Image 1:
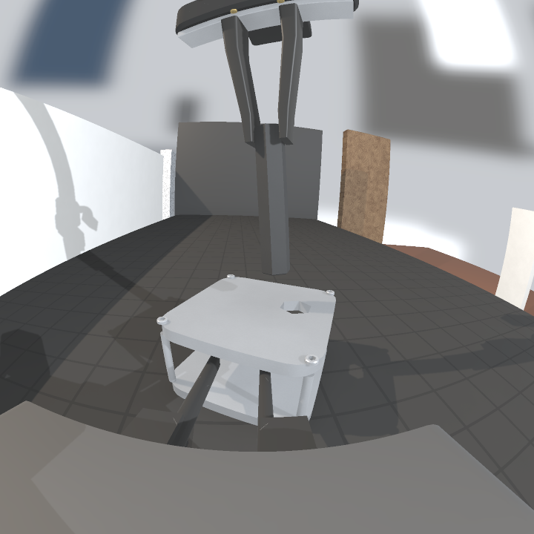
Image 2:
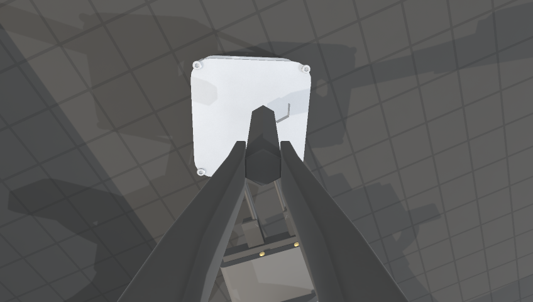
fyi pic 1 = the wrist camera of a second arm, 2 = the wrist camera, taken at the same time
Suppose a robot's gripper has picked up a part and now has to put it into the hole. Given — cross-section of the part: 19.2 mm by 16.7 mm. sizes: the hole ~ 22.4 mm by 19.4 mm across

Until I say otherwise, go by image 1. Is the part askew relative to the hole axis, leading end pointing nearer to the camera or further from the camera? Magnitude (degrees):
Nearer, 1°
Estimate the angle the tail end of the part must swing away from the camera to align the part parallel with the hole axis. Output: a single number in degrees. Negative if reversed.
-1
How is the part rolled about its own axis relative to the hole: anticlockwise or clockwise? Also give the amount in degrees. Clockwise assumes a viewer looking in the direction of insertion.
Anticlockwise, 2°
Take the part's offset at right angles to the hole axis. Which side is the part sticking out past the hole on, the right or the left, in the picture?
left
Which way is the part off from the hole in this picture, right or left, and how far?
Left, 15 mm
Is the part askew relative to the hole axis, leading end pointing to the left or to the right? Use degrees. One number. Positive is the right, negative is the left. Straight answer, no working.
6
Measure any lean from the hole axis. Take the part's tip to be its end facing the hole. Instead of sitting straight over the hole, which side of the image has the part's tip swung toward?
Right
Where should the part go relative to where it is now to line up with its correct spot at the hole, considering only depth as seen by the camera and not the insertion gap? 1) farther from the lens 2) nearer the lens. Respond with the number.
2
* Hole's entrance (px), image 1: (295, 306)
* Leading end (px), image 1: (276, 271)
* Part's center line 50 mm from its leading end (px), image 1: (272, 194)
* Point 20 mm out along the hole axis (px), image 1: (298, 279)
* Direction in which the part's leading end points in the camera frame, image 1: [0.05, 0.97, 0.25]
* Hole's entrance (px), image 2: (278, 110)
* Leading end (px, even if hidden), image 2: (263, 117)
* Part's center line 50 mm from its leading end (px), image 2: (263, 138)
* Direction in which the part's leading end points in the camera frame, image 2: [0.00, -0.35, 0.93]
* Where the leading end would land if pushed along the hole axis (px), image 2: (260, 110)
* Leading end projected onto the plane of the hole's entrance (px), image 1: (274, 303)
